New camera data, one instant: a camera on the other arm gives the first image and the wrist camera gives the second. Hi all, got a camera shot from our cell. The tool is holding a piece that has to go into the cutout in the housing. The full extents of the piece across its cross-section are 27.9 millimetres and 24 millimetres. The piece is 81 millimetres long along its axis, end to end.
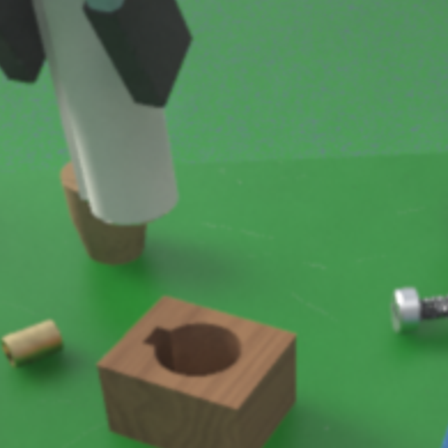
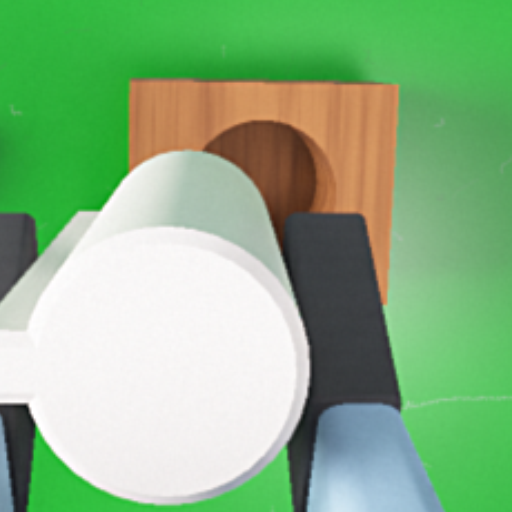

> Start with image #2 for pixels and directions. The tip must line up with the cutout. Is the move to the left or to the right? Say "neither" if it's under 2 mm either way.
right
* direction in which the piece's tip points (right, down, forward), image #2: [0.04, -0.20, 0.98]
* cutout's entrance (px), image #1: [198, 349]
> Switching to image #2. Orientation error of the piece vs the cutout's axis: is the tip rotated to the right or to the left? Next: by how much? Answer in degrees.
4° right
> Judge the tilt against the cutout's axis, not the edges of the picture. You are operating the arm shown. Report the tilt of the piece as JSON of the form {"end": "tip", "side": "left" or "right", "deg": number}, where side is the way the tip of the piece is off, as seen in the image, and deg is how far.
{"end": "tip", "side": "right", "deg": 4}
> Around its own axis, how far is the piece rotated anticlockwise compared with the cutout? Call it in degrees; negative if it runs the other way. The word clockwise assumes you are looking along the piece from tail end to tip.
1
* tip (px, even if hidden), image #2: [187, 231]
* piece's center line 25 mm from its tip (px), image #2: [183, 260]
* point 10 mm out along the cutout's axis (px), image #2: [268, 202]
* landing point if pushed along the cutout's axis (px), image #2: [175, 197]
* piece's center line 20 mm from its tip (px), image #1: [121, 131]
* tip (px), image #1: [135, 206]
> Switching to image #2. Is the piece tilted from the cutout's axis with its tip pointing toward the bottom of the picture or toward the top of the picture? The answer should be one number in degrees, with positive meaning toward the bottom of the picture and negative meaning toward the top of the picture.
0
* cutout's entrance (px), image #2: [261, 195]
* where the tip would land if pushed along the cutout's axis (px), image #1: [153, 336]
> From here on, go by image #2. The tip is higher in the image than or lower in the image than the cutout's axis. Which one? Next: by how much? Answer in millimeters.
0.3 mm lower
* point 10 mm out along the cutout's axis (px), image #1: [195, 321]
